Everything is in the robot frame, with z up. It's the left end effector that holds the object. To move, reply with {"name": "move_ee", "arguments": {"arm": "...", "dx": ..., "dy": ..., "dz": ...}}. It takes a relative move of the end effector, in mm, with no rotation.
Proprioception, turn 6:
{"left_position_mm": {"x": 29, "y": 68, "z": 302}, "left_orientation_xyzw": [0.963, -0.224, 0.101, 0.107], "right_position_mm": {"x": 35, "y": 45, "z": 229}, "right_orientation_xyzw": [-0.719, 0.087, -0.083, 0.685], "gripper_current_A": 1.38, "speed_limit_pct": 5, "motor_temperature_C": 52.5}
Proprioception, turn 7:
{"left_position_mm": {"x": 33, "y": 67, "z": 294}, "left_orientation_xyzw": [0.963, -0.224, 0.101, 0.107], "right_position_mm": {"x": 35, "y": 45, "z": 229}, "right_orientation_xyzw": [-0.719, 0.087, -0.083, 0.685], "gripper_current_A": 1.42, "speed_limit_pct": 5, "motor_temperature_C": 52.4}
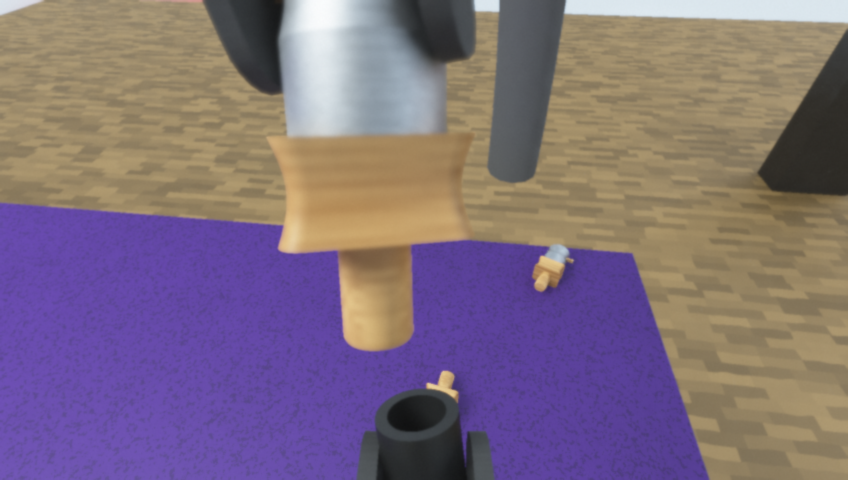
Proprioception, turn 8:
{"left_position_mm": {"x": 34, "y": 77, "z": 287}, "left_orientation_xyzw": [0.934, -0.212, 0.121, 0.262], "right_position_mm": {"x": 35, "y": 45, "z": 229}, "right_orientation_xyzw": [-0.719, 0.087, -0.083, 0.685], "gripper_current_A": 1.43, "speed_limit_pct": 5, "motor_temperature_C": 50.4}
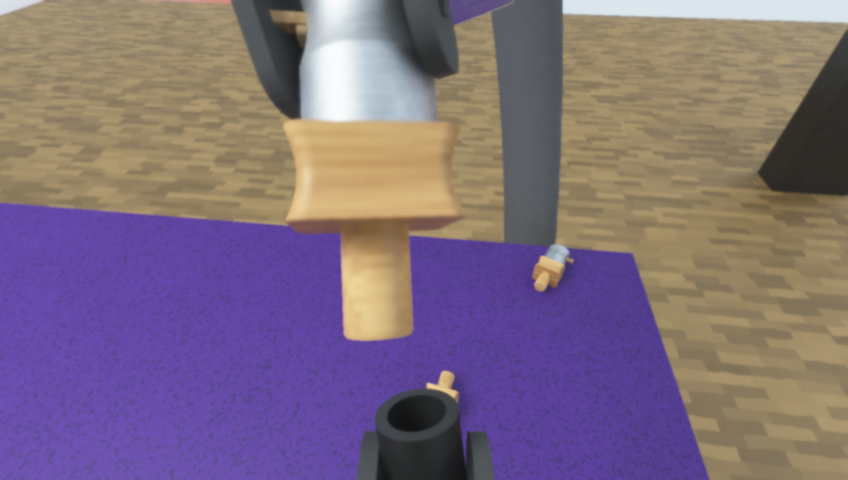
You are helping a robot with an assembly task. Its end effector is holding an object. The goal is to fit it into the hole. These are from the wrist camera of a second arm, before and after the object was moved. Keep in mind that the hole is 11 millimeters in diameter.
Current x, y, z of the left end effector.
{"x": 34, "y": 77, "z": 287}
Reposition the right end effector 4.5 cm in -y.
{"name": "move_ee", "arguments": {"arm": "right", "dx": 0, "dy": -45, "dz": 0}}
